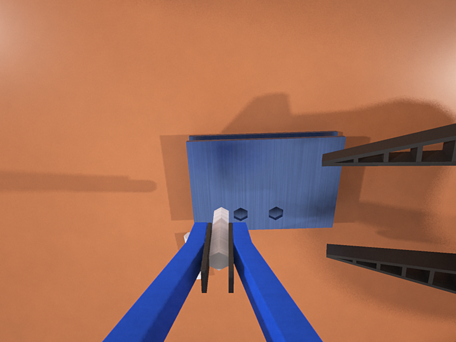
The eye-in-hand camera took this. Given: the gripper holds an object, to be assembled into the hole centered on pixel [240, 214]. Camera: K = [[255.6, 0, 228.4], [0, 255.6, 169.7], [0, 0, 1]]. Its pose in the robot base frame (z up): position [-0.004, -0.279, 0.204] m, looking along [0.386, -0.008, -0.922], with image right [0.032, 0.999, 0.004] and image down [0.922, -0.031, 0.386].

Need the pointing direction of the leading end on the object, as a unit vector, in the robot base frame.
[0.06, 0.00, -1.00]
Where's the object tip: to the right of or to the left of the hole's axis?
left
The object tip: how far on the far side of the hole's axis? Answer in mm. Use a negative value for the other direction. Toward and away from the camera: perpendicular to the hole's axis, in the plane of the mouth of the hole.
-20.0
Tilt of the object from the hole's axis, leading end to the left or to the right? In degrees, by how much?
0°
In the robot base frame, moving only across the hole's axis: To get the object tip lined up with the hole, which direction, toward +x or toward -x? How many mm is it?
+x, 20.1 mm
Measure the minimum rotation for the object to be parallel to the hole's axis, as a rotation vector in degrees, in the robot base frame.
[0, 4, 0]
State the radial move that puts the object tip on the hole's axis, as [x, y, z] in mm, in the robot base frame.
[20.1, 14.8, 0.0]
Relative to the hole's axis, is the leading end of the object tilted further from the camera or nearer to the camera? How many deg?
further, 4°
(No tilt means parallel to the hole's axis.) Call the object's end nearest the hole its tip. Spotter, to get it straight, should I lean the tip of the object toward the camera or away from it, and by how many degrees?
Toward the camera, 4°
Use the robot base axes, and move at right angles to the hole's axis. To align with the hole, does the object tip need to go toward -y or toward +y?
+y
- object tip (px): [221, 214]
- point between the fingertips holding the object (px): [220, 232]
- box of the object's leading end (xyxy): [214, 207, 228, 221]
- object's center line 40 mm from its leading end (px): [219, 249]
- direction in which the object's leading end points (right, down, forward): [0.00, -0.33, 0.94]
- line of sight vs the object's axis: 29°
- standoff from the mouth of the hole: 30.5 mm
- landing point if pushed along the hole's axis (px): [222, 194]
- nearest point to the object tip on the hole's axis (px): [242, 237]
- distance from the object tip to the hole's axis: 25.0 mm
